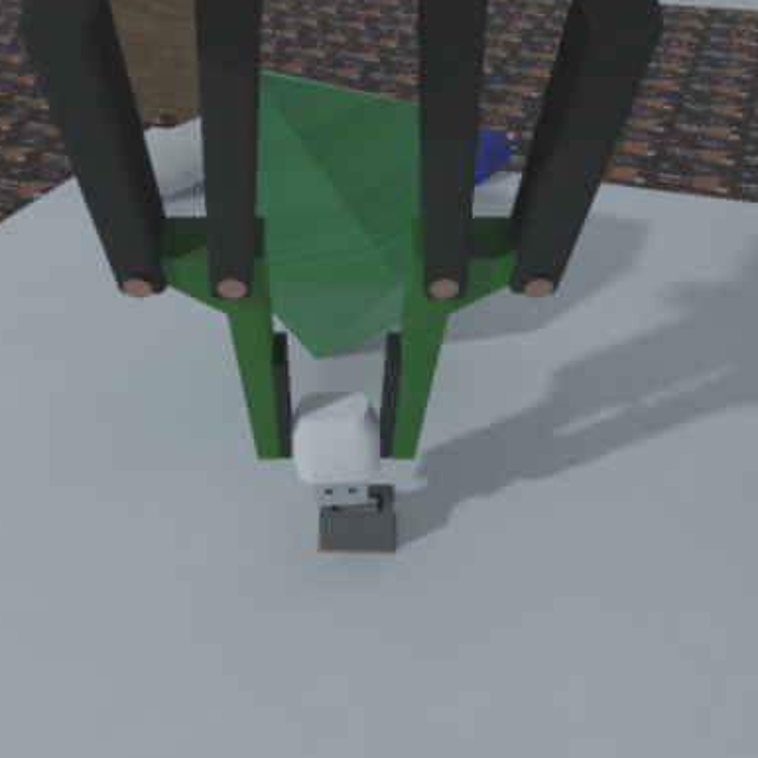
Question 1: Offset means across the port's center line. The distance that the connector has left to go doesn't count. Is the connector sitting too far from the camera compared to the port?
No
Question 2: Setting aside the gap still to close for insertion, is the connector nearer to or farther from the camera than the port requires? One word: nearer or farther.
nearer
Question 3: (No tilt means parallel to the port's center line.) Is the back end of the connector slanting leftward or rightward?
It slants leftward.
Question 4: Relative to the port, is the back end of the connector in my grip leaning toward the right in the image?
No
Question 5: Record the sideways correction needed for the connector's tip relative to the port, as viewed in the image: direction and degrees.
Left, 2°
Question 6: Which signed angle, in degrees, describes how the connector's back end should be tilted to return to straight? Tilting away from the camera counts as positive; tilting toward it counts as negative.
-4°
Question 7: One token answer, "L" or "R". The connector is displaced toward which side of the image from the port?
L
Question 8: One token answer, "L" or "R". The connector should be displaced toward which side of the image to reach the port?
R
